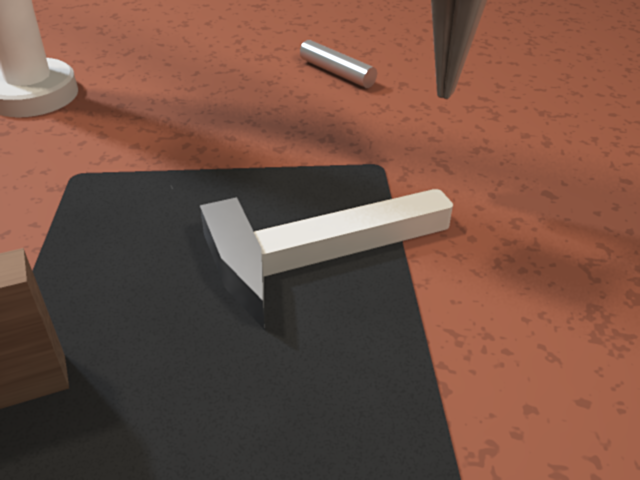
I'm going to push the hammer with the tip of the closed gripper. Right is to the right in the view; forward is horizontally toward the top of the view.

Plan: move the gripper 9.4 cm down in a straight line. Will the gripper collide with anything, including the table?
Yes.
